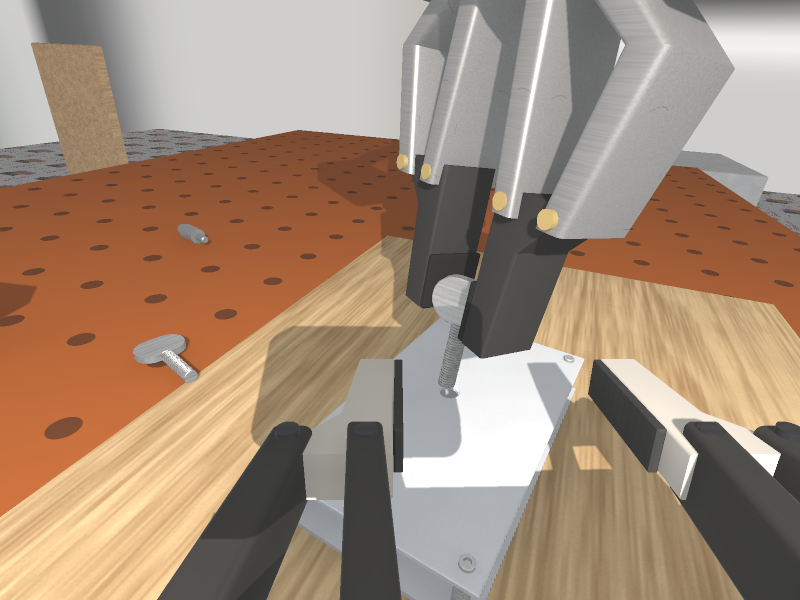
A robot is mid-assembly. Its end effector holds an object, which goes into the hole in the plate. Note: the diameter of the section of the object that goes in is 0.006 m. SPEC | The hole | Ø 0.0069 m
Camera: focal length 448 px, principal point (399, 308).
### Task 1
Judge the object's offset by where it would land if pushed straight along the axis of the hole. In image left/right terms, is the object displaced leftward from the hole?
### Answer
Yes
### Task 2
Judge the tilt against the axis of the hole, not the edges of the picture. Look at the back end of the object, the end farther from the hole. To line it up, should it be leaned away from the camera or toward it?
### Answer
Toward it
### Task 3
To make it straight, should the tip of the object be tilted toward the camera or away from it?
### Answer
The tip should be tilted 4° away from the camera.
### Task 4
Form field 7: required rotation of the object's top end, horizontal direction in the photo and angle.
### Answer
Left, 6°
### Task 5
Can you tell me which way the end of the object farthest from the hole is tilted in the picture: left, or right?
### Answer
Right
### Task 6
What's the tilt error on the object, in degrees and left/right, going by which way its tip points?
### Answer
6° left
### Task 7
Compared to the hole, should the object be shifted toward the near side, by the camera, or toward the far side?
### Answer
Toward the far side, 12 mm.
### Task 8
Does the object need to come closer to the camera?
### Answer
No.
